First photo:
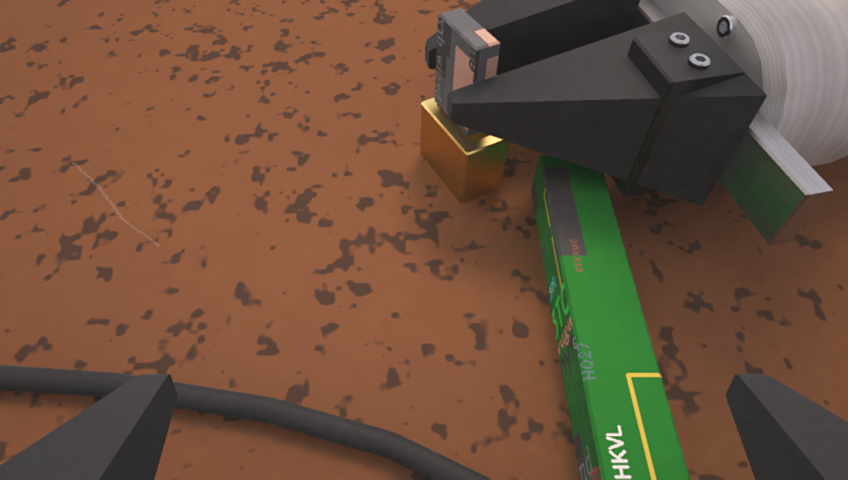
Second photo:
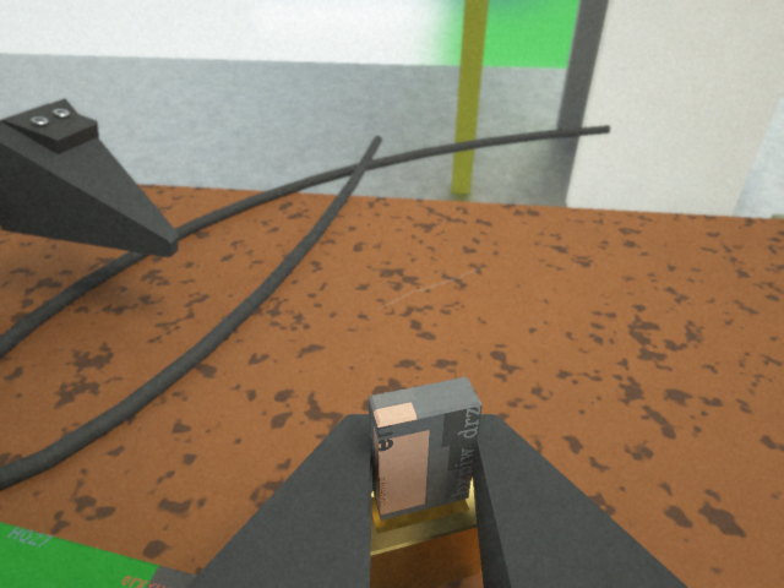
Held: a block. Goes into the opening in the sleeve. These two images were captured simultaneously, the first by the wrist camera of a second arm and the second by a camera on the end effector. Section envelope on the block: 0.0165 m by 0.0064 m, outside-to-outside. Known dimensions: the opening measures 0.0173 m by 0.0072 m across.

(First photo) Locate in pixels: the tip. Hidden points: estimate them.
(460, 115)
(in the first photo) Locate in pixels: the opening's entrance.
(464, 118)
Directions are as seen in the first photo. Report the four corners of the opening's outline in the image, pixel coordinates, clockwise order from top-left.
(436, 104), (459, 96), (494, 133), (470, 142)
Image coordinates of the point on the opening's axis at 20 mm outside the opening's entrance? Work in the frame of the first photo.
(471, 52)
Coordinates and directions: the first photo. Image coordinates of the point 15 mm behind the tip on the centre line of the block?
(465, 66)
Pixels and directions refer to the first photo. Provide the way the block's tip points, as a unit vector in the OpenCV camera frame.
[-0.02, 0.63, 0.78]
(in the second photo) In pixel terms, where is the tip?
(419, 495)
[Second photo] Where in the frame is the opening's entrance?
(418, 503)
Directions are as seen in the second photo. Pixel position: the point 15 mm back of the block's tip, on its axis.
(422, 442)
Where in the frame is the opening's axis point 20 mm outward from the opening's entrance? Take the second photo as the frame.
(422, 432)
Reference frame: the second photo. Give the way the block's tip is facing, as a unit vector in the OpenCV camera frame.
[0.00, 0.81, 0.58]
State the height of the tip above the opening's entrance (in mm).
1.0 mm
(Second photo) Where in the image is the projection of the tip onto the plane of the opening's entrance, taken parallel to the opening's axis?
(419, 498)
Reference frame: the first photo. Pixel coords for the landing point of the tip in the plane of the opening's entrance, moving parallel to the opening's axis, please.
(460, 118)
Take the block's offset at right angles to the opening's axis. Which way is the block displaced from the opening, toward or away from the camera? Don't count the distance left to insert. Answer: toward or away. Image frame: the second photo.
away
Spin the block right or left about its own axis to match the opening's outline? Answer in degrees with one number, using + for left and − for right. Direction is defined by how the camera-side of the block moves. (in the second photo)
0
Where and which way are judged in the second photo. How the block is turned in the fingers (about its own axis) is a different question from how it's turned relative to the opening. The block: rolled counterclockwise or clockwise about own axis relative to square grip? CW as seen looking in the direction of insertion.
counterclockwise
